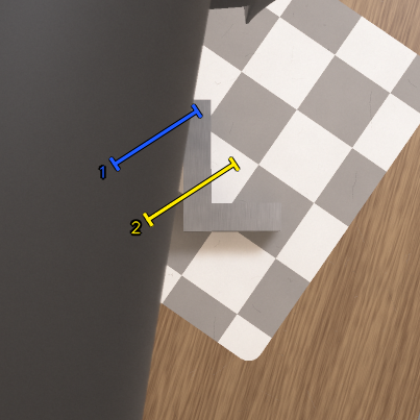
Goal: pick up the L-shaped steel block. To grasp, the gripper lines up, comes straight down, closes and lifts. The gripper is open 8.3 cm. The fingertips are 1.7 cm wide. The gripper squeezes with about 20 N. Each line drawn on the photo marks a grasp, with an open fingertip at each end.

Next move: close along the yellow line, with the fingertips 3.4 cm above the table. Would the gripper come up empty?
Yes
